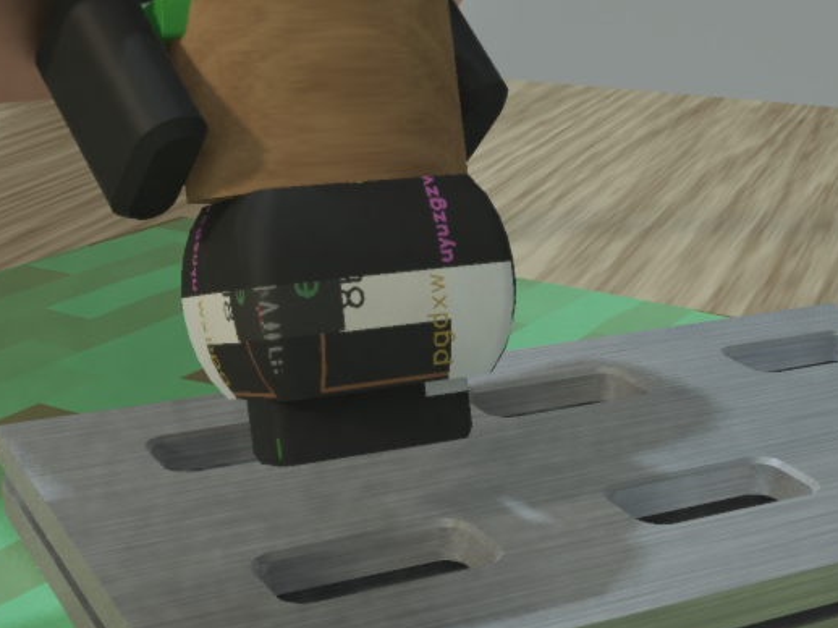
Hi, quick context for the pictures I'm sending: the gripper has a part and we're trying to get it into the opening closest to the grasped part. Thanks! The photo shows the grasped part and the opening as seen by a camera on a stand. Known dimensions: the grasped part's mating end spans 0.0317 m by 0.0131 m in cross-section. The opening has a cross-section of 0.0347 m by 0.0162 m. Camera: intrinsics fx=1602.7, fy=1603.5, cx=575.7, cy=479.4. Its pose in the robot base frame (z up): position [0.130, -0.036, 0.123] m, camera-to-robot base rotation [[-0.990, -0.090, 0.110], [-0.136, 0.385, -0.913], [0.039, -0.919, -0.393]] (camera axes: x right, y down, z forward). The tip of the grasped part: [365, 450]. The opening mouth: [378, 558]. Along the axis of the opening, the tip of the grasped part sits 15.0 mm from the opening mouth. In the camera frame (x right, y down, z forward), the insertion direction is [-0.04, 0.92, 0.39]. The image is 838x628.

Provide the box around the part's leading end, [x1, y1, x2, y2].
[256, 434, 473, 467]

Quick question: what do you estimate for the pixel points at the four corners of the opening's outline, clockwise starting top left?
[248, 559], [457, 517], [505, 557], [288, 604]

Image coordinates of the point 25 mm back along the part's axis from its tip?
[344, 283]

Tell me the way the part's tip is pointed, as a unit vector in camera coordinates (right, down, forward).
[0.11, 0.99, 0.13]

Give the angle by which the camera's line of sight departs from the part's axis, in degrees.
85

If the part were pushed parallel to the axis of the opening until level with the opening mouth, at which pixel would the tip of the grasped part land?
[367, 540]

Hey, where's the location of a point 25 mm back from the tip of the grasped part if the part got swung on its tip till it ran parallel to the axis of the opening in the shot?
[363, 289]

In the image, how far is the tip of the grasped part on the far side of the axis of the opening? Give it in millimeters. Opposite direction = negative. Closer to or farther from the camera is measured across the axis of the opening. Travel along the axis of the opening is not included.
6.3

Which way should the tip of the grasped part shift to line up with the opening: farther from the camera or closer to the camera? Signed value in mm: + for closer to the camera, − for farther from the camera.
6.3

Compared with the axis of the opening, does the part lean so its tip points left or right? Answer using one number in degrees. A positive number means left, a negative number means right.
-6

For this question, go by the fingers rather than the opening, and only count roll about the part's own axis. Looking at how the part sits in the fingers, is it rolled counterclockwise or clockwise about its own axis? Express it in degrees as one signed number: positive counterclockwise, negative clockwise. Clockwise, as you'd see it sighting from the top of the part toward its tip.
-13

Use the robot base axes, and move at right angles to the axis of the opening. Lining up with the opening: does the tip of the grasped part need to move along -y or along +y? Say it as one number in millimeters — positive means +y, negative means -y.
5.6

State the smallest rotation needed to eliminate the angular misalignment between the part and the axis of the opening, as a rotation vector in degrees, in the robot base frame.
[-14, -11, 0]

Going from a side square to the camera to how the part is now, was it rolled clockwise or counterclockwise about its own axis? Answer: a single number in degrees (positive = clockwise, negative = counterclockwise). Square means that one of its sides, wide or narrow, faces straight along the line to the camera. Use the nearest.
-21

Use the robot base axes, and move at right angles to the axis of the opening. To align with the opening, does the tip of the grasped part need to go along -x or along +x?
-x

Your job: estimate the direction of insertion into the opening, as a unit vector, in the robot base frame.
[0.00, 0.00, -1.00]

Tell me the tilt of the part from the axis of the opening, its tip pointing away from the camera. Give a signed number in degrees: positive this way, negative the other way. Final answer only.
-17

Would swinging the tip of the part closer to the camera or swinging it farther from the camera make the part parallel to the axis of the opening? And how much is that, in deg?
17° farther

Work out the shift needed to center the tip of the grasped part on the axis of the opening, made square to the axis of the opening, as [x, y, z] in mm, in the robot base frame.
[-3.2, 5.6, 0.0]

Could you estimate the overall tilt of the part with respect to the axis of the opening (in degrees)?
18
